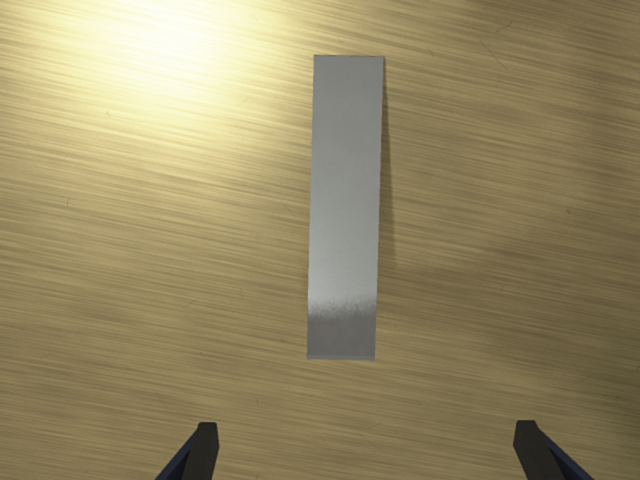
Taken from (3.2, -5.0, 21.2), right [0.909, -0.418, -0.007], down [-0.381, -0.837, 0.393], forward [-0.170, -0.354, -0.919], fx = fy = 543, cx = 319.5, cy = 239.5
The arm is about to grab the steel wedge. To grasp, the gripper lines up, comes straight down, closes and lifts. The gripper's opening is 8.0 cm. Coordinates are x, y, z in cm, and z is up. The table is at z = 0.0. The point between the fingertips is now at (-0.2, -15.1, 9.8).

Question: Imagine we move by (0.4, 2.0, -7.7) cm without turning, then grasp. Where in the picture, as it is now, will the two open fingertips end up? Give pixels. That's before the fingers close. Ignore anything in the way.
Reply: (238, 250) and (445, 248)

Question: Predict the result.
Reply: It's held firmly, and lifts cleanly.
